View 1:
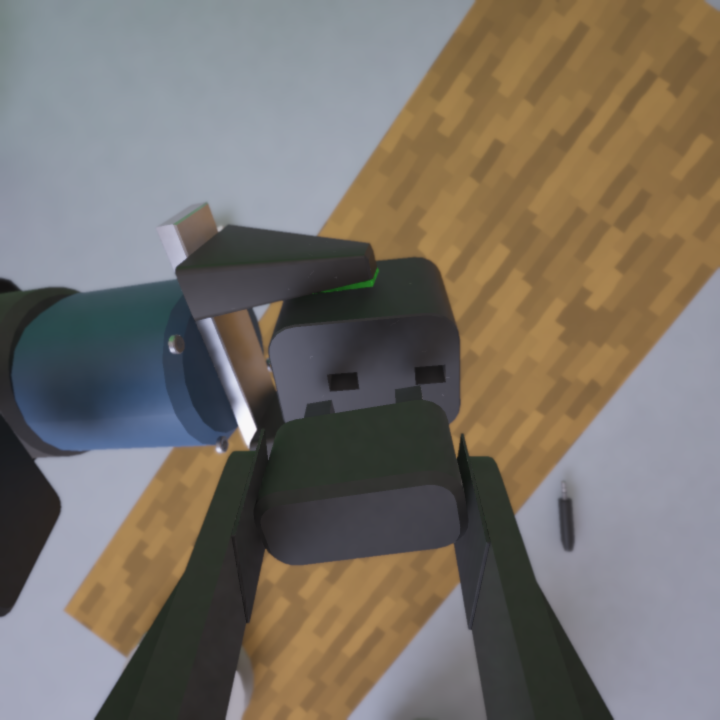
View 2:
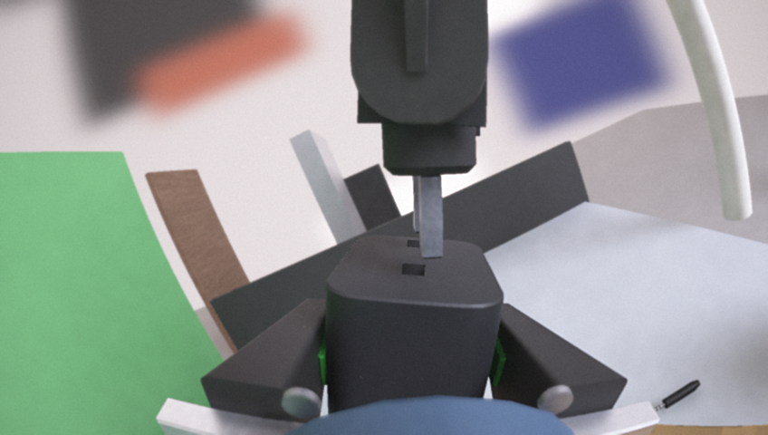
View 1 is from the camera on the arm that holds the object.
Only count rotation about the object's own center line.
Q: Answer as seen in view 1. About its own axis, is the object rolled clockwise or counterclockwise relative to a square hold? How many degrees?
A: 12.6° counterclockwise
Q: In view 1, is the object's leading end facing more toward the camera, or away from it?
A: Away
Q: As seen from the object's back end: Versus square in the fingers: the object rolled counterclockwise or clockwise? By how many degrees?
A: 12.6° counterclockwise
